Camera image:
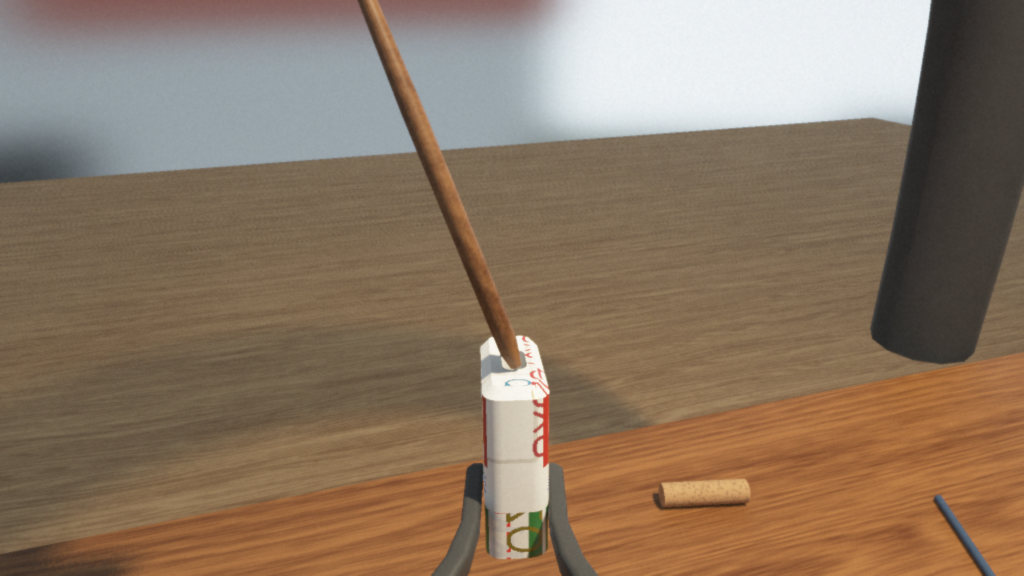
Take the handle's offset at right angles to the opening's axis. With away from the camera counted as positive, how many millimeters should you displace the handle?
4.3 mm
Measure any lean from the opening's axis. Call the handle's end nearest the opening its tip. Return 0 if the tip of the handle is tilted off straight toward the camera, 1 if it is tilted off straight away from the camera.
0
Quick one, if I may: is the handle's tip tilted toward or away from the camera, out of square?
Toward
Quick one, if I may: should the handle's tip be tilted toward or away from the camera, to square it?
Away
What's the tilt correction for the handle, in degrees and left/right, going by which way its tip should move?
21° left
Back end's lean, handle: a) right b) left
b
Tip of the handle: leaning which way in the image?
Right
